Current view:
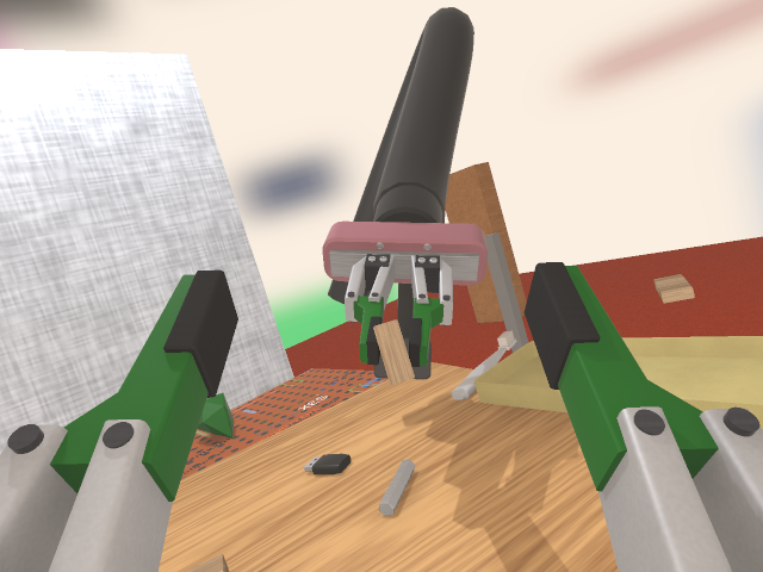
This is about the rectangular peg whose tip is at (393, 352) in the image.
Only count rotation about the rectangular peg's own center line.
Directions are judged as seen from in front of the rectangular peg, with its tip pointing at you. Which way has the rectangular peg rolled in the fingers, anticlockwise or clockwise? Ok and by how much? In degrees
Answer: 19 degrees anticlockwise
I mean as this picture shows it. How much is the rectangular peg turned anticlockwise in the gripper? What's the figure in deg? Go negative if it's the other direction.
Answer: 19
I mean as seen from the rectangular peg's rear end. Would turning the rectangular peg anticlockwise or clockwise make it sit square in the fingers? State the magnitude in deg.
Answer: 19 degrees anticlockwise
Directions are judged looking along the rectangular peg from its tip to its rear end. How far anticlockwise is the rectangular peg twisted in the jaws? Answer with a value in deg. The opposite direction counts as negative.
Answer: 19
